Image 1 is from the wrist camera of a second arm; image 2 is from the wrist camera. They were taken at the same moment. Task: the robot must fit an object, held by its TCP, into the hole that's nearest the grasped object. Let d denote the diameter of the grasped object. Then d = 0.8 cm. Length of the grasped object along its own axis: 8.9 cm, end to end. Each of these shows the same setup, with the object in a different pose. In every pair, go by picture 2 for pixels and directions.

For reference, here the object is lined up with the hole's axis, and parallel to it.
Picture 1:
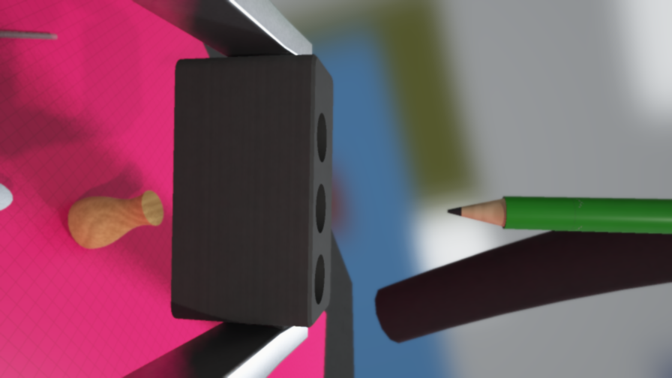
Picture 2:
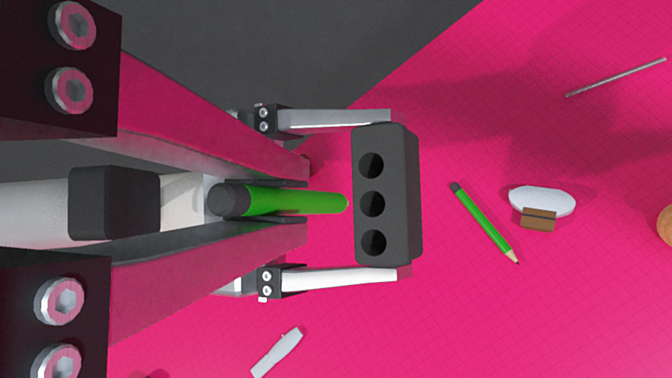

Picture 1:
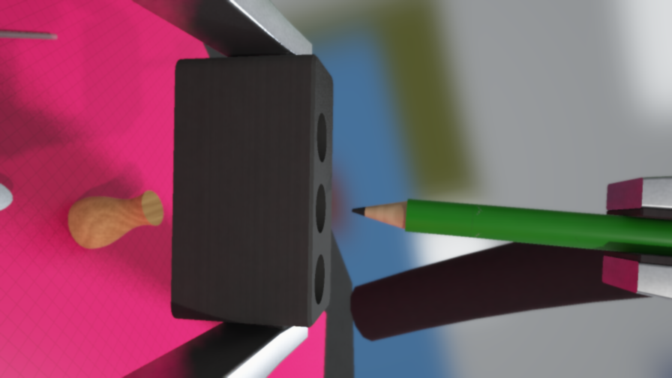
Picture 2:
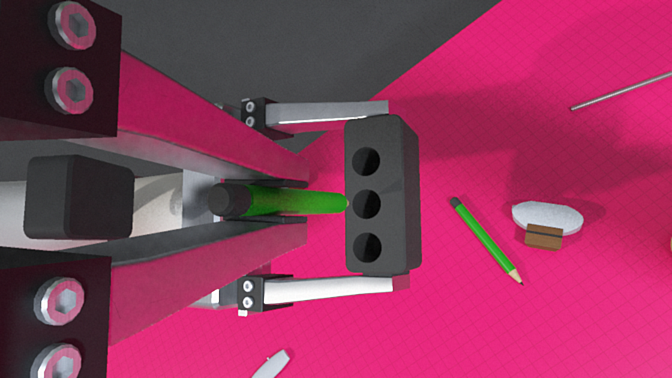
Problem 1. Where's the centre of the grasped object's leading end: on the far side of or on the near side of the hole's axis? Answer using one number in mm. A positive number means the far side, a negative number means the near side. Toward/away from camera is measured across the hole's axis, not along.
4.5

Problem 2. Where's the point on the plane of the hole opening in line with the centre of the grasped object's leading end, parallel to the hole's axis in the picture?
(356, 204)

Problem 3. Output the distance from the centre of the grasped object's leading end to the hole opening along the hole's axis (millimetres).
8.8 mm

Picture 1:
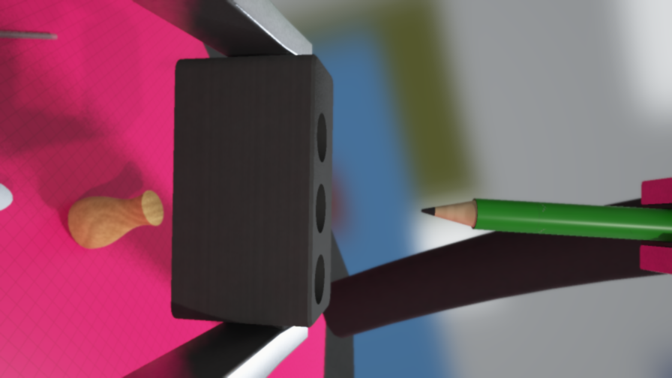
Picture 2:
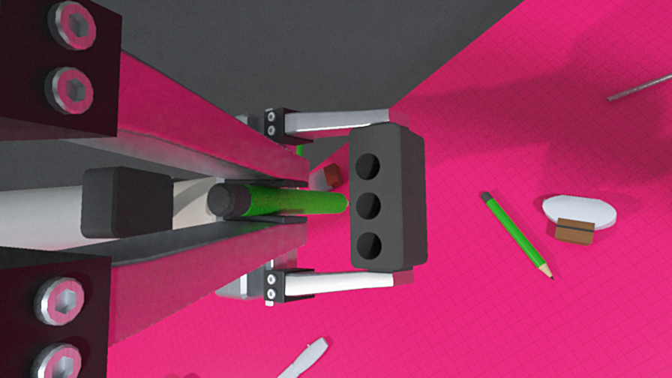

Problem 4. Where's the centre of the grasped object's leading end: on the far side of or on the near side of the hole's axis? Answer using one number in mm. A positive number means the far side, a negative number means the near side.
-3.4

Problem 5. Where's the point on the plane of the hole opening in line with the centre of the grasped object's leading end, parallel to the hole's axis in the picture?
(374, 206)

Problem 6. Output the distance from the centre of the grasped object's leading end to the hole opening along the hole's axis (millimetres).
25.8 mm
